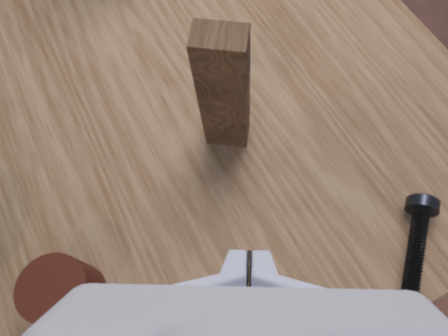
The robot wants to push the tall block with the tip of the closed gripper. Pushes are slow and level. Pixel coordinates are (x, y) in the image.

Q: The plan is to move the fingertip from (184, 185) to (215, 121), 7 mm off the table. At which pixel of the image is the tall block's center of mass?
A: (224, 94)

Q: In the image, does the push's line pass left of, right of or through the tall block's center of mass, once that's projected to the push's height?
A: Left of it

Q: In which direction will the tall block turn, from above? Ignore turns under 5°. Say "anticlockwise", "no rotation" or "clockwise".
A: clockwise
